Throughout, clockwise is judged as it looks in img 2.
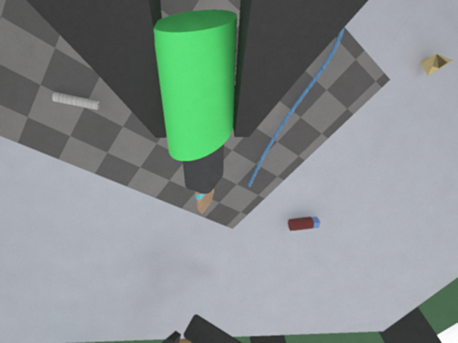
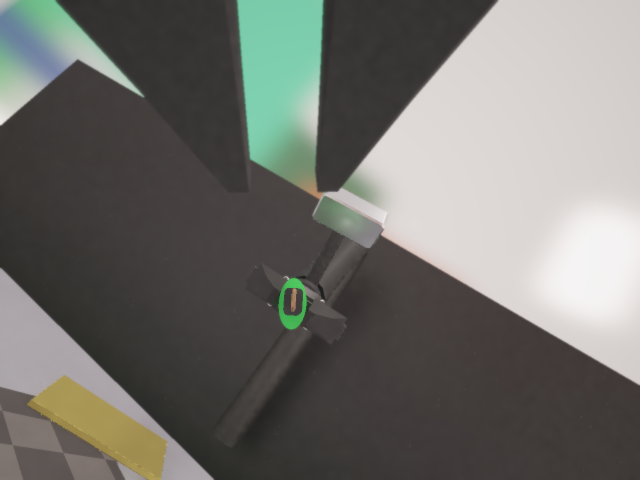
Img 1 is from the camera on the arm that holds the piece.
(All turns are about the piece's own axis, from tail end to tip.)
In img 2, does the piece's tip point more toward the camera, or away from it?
toward

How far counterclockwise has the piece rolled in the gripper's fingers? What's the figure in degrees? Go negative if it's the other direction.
+29
